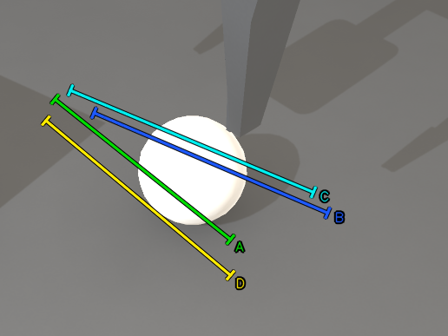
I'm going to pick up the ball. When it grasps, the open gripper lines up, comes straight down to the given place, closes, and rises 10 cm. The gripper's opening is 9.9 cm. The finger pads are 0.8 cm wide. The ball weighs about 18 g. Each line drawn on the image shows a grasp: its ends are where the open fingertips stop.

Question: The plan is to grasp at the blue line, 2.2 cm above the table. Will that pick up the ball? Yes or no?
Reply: Yes
